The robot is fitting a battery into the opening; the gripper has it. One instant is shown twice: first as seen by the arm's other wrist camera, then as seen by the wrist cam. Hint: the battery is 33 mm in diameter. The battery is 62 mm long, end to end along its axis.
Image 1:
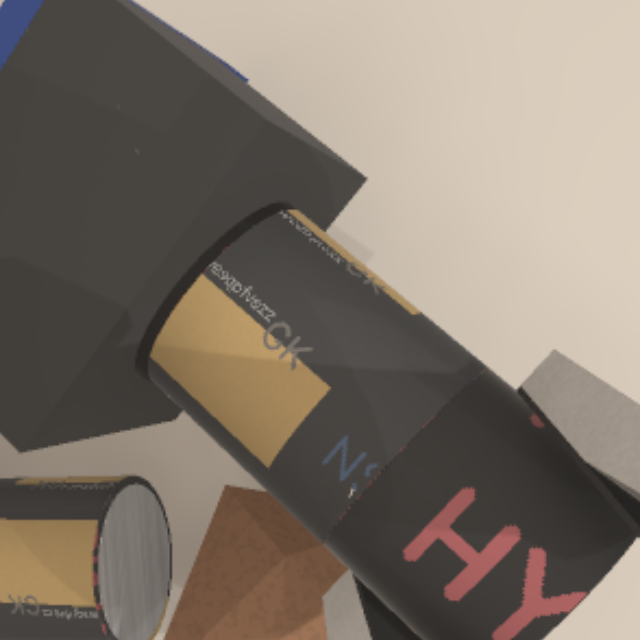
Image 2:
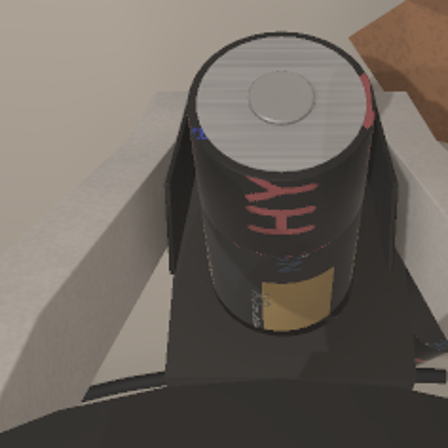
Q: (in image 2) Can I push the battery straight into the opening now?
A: Yes. It's lined up and straight, so slide it straight in.
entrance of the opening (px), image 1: (217, 294)
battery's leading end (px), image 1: (225, 297)
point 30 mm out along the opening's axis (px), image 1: (369, 430)
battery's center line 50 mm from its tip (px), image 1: (493, 536)
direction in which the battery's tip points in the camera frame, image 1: [-0.69, -0.66, 0.31]
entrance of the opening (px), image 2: (283, 265)
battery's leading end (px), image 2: (281, 263)
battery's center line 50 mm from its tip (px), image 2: (281, 136)
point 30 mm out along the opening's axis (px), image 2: (283, 197)
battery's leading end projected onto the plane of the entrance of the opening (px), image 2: (281, 265)
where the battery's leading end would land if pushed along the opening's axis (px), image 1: (219, 292)
